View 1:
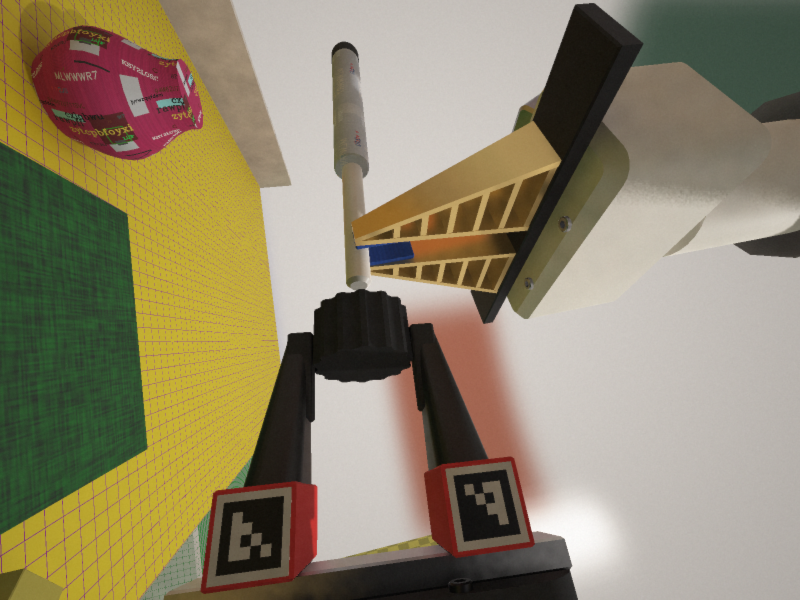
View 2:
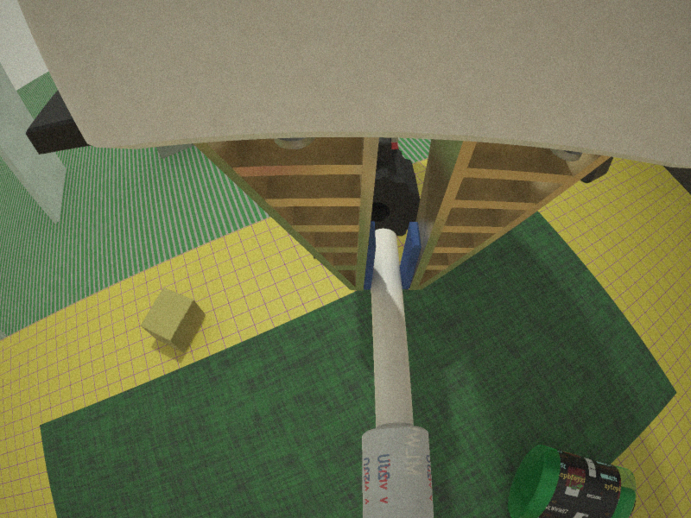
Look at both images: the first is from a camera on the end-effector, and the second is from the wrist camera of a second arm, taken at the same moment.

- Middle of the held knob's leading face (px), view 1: (360, 313)
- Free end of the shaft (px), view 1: (358, 286)
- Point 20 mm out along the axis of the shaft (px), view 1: (362, 340)
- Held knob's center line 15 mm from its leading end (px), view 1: (363, 357)
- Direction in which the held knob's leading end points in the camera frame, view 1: [-0.11, -0.85, 0.52]
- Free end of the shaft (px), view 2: (382, 235)
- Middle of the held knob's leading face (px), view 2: (376, 212)
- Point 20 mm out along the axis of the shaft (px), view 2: (378, 191)
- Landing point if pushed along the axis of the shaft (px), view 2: (378, 235)
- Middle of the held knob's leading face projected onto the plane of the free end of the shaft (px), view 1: (359, 288)
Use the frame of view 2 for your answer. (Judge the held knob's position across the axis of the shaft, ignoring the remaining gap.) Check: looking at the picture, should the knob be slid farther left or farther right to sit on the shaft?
Farther right
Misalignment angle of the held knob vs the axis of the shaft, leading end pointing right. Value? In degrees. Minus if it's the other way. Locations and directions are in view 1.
0
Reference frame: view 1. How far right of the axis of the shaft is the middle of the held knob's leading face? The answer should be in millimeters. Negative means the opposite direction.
0.0
